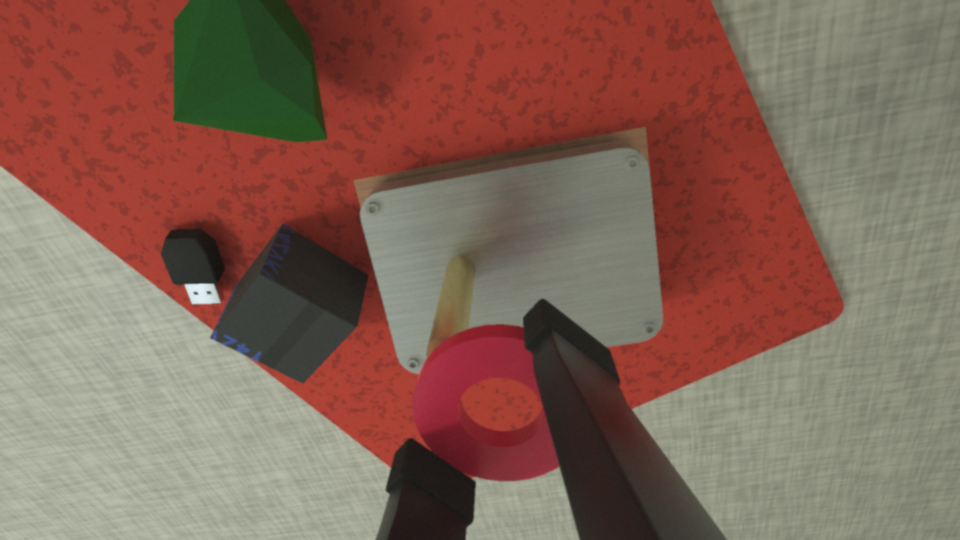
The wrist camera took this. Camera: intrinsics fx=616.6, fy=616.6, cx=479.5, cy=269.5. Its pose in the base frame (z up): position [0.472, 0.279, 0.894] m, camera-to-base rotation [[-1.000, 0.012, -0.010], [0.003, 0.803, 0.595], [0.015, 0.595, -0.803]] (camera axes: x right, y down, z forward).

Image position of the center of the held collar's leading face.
(501, 398)

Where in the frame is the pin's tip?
(445, 354)

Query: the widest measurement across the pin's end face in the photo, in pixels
39

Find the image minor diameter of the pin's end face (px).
34

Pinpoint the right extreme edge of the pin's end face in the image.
(465, 355)

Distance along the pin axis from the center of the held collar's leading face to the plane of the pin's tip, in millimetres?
9.9 mm

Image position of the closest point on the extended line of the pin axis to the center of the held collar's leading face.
(442, 373)

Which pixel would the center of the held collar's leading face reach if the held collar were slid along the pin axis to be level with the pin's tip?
(501, 377)

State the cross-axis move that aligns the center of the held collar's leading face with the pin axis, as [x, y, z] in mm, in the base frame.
[15.0, -6.6, -2.6]

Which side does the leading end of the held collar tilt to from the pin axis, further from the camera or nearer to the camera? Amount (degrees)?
4° nearer

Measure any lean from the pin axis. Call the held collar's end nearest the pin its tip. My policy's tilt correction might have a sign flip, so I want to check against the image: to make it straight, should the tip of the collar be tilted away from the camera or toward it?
The tip should be tilted away from the camera.

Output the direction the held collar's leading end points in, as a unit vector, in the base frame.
[-0.10, 0.20, -0.97]

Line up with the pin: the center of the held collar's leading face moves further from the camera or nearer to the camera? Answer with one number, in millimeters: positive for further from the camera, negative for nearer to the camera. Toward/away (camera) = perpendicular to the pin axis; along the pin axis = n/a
-5.7

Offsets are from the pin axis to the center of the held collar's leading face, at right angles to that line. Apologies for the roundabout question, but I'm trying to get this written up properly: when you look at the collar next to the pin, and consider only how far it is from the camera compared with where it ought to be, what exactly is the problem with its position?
It's too far from the camera

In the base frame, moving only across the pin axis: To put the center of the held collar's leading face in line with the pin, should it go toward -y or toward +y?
-y

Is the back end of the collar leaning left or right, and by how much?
Left, 3°

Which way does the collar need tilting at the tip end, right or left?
Left

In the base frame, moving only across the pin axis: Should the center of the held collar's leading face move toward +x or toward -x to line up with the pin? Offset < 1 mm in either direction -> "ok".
+x
